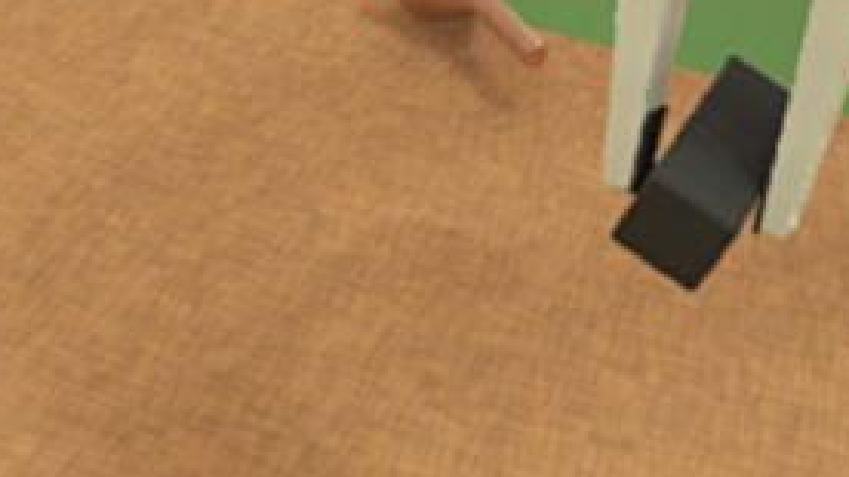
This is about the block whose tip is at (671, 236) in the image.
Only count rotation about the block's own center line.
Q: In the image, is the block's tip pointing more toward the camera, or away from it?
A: Toward

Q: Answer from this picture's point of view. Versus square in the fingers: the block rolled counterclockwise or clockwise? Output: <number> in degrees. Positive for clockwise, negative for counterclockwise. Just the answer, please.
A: +22

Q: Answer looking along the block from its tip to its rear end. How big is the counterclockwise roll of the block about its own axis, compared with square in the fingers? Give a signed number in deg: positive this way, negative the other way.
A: -22

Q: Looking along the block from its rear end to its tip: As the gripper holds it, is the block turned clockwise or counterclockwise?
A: Counterclockwise
